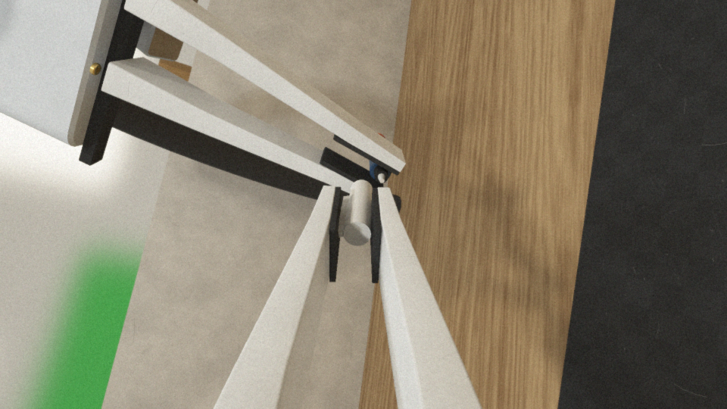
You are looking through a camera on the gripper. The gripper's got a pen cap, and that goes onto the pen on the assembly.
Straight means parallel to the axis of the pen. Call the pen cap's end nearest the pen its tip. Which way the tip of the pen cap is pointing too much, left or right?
It points too much to the right.
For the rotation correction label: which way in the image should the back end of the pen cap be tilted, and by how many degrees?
Right, 2°
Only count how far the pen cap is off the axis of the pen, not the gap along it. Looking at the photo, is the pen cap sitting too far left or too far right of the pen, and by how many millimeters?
Too far left, 9 mm
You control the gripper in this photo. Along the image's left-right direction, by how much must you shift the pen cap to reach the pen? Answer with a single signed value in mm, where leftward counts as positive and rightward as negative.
-9 mm
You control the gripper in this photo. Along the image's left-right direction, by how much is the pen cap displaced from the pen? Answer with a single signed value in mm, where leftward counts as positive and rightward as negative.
+9 mm
